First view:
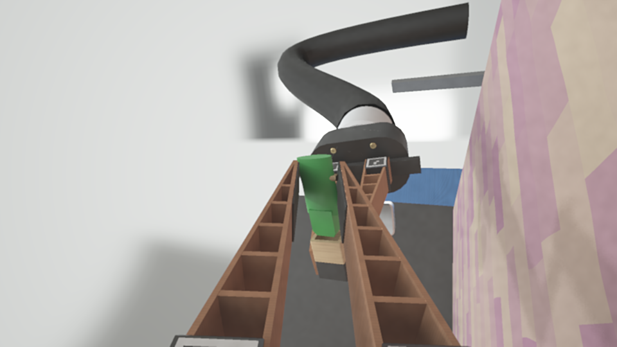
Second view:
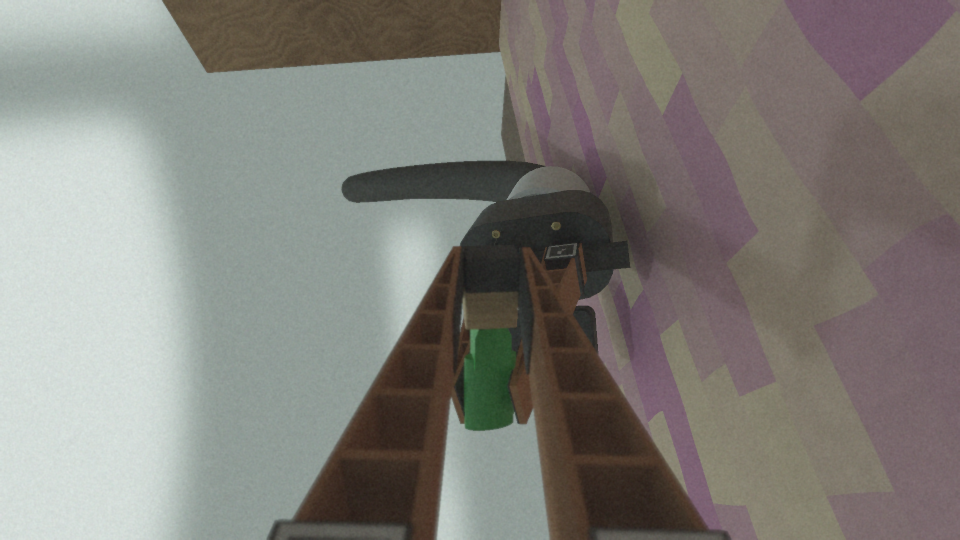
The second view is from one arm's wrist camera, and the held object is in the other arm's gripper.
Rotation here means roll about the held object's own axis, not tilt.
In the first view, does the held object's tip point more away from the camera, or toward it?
Away

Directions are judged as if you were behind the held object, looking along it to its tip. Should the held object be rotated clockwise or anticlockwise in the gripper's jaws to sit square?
Anticlockwise

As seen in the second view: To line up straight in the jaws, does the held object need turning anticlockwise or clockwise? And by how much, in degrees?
Clockwise, 28°

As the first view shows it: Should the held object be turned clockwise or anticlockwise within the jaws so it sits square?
Anticlockwise
